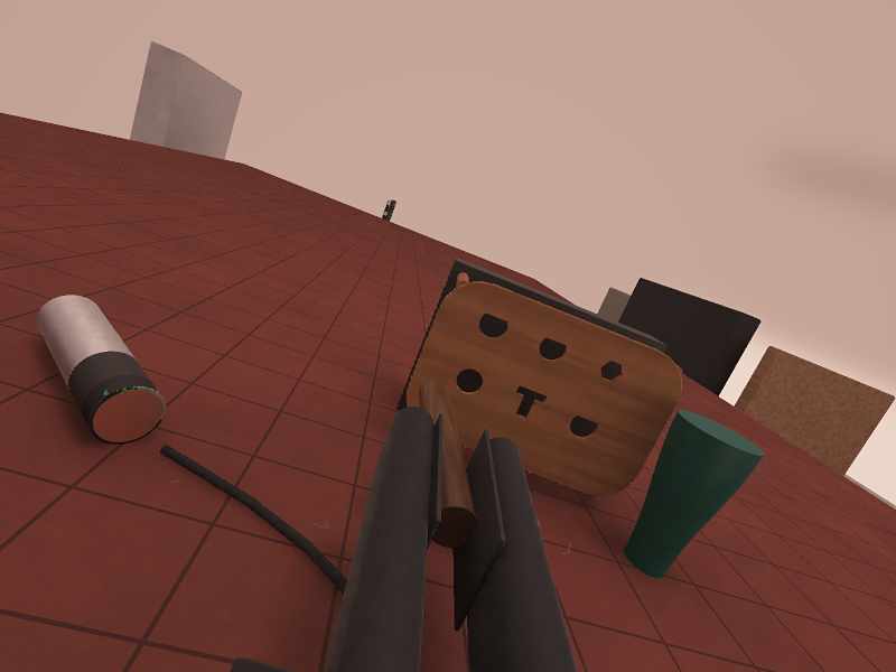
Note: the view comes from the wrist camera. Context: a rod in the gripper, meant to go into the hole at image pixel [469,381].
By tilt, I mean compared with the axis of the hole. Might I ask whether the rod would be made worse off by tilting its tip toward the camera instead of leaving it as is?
Yes

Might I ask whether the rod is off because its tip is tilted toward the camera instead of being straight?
Yes

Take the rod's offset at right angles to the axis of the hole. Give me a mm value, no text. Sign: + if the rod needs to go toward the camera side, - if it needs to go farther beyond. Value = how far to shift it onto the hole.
-5.0

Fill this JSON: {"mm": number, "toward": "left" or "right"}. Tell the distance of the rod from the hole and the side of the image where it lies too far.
{"mm": 12.4, "toward": "left"}

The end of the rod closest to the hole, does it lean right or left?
It leans left.
